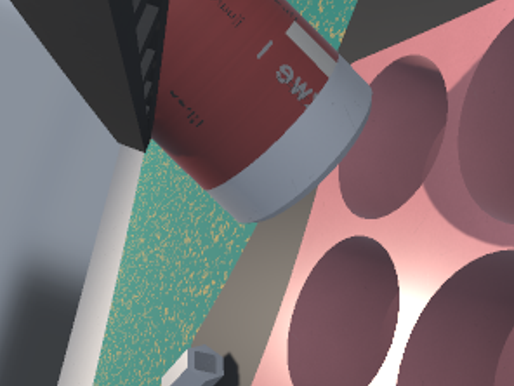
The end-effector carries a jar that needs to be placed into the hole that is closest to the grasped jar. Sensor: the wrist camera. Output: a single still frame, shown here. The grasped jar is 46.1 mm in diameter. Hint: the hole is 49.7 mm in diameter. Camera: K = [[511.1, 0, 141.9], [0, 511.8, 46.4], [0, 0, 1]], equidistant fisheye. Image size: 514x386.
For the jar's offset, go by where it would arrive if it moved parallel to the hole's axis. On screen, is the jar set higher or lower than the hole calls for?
lower
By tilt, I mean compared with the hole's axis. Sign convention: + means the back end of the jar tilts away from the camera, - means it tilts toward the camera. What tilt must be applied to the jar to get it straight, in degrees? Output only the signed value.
-10
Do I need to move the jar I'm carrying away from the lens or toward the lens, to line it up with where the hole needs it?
I need to move it away from the lens.
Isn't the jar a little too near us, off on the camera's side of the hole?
Yes
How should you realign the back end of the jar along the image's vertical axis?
Tilt it down
